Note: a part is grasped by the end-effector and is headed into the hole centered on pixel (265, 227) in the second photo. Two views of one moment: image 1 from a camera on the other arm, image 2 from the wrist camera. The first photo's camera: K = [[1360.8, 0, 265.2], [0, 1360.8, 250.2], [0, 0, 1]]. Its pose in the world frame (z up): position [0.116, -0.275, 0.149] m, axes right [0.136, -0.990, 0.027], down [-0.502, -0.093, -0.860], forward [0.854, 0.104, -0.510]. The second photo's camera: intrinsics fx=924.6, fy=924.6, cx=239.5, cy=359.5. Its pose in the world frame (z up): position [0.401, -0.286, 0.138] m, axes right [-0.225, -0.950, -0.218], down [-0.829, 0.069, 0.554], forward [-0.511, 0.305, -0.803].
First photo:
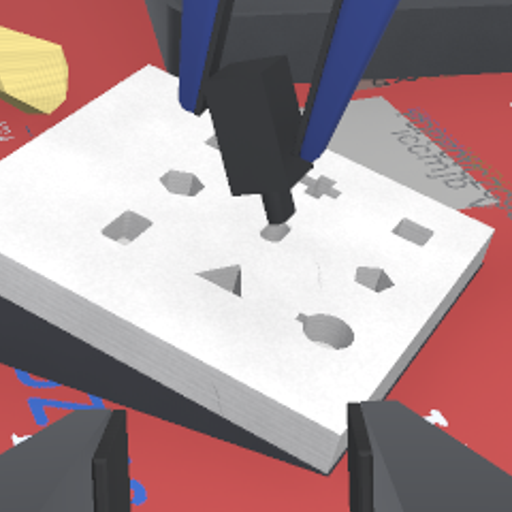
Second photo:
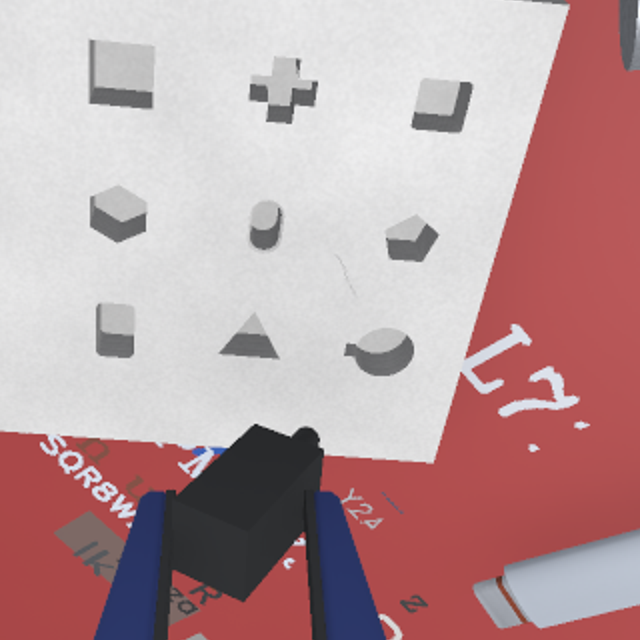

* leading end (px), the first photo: (282, 217)
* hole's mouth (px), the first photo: (275, 229)
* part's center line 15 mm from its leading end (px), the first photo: (261, 135)
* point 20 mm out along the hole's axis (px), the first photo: (299, 145)
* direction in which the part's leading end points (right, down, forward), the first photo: [0.24, 0.92, 0.32]
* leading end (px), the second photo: (308, 446)
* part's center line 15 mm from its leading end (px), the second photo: (256, 500)
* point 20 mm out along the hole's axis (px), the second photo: (269, 299)
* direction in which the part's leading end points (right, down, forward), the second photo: [0.52, -0.41, 0.75]
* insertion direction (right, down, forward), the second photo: [0.00, -0.59, 0.81]
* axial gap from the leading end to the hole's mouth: 20.4 mm
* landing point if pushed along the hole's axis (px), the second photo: (300, 363)
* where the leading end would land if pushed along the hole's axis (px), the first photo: (256, 308)

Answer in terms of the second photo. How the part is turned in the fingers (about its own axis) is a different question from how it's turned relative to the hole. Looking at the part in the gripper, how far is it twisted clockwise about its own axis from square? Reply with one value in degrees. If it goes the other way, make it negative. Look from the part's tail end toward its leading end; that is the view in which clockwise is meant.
3

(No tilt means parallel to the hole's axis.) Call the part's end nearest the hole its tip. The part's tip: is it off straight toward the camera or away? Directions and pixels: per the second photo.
Away, by 10°.

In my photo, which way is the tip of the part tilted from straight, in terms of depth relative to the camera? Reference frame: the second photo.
Away from the camera

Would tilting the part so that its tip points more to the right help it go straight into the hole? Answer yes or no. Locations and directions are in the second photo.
no

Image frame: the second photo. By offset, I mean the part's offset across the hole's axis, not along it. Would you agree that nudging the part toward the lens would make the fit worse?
No

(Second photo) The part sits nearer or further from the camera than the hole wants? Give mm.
Further, 25.3 mm.

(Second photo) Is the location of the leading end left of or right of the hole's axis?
right

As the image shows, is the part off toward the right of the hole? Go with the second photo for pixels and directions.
Yes
